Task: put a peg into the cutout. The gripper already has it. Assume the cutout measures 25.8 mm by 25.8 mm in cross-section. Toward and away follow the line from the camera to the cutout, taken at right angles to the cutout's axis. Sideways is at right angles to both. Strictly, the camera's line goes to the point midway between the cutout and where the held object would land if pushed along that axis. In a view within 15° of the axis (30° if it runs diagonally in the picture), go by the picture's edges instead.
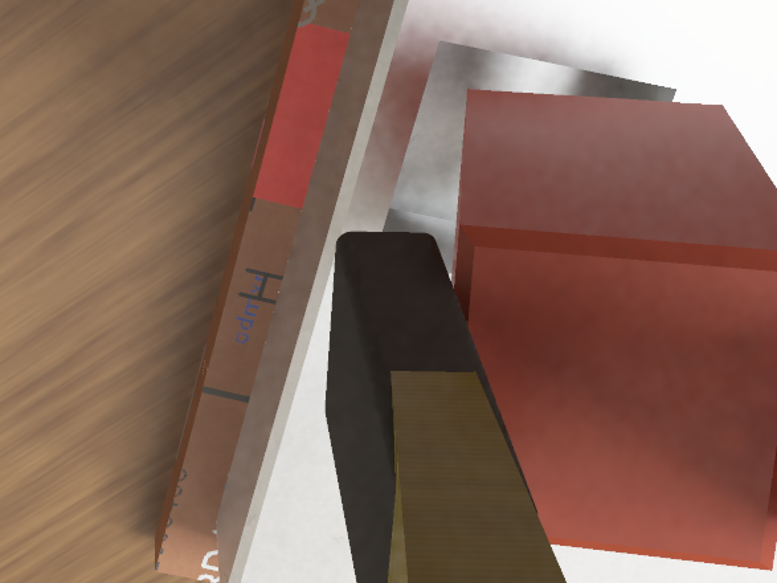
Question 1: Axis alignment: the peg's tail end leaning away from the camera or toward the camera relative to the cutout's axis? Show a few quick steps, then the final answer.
Leading end at x=579, y=211
50 mm back along its center line: x=615, y=392
If it were straight, that would be at x=738, y=479
The difference has a component of 121.4 px toward the camera
At about 11.4 px/mm, that's 121.4 / 11.4 = 10.6 mm
Its tail end leans asin(10.6 / 50) = 12° that way, so its leading end points away from the camera
Final answer: Toward

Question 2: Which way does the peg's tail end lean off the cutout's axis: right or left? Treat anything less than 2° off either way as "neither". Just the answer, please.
Left

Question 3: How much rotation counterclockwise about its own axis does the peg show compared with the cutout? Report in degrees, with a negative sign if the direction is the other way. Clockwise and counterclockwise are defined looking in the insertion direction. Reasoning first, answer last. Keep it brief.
Across its leading end, its midline runs from x=469, y=203 to x=693, y=220
Matched to the cutout, that would run from x=473, y=183 to x=688, y=240
So it's rolled about 11° counterclockwise
Final answer: 11

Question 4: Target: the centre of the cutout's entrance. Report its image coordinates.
x=521, y=176

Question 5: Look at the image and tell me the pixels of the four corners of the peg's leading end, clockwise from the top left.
x=478, y=98, x=707, y=113, x=680, y=323, x=460, y=303

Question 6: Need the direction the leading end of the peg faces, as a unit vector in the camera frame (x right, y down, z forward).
[0.23, -0.27, 0.94]

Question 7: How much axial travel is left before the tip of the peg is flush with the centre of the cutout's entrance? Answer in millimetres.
9.6 mm

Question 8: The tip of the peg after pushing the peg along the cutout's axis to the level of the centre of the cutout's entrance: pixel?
x=558, y=176
